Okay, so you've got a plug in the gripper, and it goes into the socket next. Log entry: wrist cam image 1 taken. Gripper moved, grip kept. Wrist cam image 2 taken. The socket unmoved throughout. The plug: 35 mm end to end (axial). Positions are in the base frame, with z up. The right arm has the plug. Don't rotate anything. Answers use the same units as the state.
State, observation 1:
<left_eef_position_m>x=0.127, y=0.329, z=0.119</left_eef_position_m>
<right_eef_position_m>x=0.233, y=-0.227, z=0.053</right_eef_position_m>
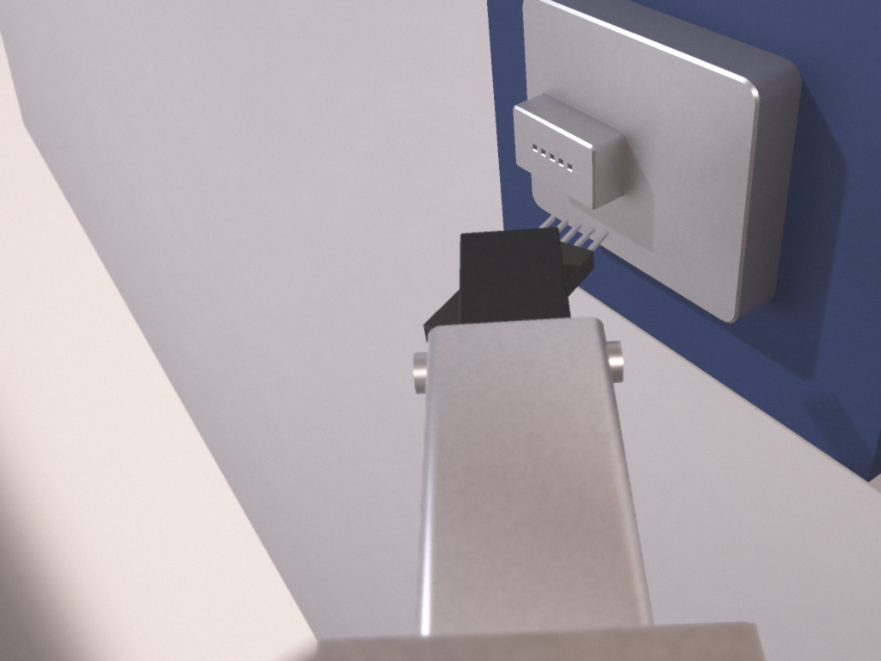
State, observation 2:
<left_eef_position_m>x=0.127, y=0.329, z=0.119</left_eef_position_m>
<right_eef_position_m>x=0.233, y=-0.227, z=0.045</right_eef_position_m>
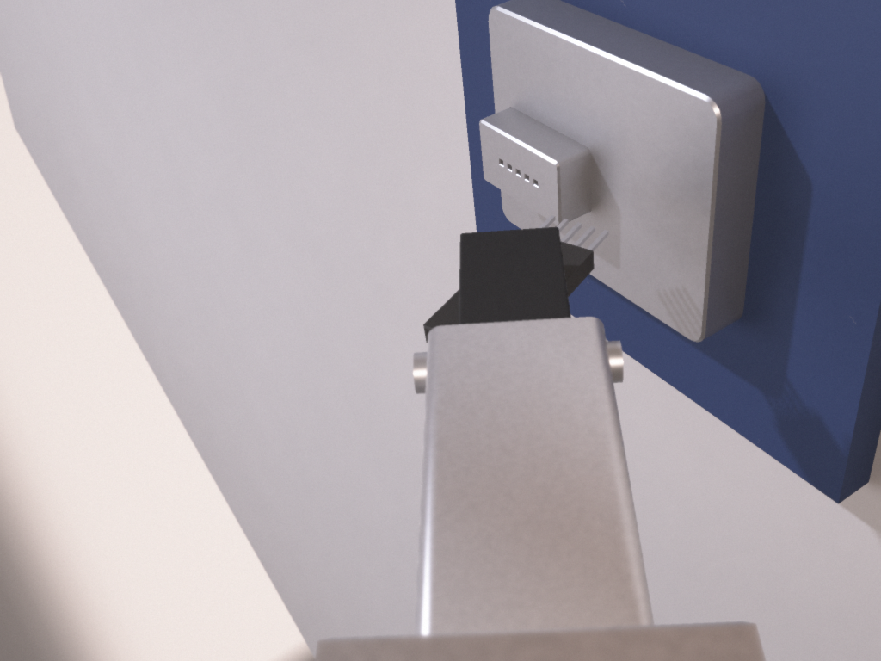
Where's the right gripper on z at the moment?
0.045
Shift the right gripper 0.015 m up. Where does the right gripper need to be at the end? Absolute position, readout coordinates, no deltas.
x=0.233, y=-0.227, z=0.060
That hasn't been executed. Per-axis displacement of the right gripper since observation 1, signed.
x=0.000, y=0.000, z=-0.008
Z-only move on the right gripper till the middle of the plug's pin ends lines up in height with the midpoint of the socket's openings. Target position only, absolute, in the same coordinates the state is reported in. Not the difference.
x=0.233, y=-0.227, z=0.042
